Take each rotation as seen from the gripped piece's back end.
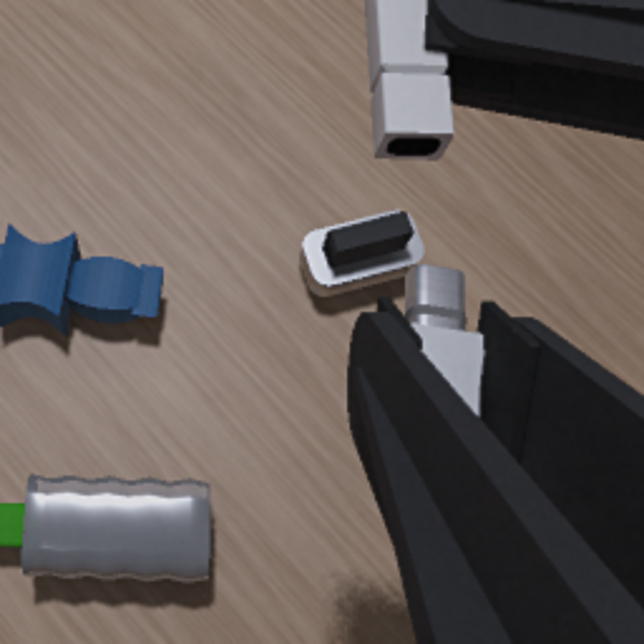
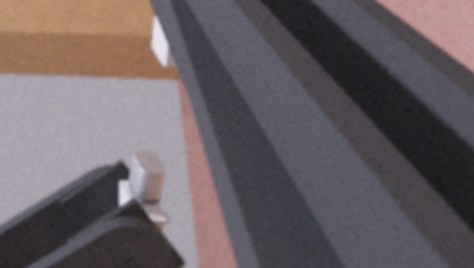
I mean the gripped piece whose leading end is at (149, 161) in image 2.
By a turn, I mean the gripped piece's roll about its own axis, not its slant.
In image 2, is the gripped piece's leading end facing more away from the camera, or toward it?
Toward
